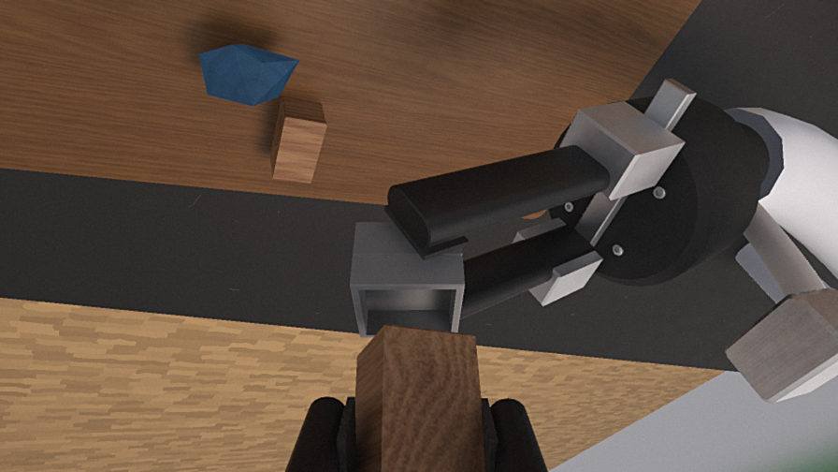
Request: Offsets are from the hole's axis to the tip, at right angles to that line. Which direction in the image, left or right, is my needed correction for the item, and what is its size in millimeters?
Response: Left, 1.7 mm
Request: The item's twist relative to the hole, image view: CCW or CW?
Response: CW
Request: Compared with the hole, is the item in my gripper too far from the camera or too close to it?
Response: It's too close to the camera.
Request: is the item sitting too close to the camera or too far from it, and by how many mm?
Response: too close to the camera, 1.8 mm
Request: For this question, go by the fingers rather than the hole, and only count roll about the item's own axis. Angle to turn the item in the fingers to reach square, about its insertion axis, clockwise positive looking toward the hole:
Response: -21°
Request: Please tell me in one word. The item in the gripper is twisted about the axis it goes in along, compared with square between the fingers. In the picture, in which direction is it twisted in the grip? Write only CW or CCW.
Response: CW
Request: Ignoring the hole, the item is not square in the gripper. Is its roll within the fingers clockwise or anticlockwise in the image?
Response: Clockwise
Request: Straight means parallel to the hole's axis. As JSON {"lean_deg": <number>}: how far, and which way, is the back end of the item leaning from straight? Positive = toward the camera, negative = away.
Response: {"lean_deg": -7}
